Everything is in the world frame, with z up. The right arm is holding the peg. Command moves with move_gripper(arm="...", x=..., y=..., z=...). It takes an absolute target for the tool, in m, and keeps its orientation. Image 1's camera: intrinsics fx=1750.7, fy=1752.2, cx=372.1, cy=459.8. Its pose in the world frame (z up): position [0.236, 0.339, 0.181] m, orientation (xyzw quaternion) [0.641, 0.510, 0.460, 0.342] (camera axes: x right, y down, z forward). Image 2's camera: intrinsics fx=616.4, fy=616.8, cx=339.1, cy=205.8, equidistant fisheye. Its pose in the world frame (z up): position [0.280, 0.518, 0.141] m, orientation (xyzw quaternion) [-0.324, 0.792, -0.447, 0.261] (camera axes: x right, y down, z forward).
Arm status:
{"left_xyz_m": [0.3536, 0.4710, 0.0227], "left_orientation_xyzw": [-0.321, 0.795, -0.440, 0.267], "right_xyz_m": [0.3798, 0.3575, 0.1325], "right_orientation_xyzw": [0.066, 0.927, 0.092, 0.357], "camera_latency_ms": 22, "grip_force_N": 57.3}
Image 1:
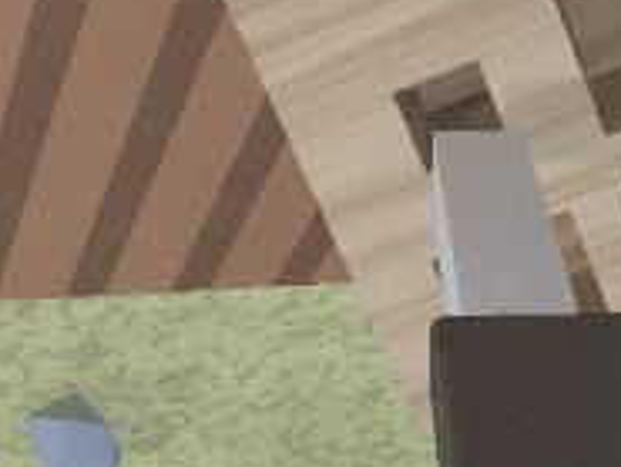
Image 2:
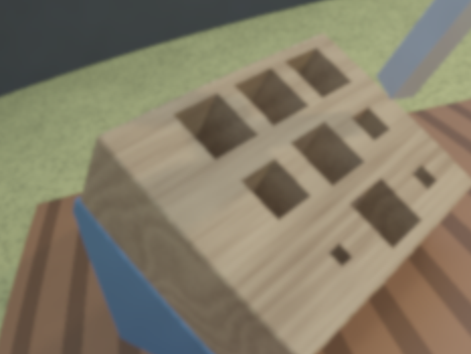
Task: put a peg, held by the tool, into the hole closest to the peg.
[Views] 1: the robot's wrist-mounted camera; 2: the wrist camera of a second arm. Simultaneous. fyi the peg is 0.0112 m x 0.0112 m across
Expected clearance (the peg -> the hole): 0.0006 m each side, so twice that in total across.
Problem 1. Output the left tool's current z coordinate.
0.0227
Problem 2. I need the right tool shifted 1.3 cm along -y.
move_gripper(arm="right", x=0.3798, y=0.3445, z=0.1325)
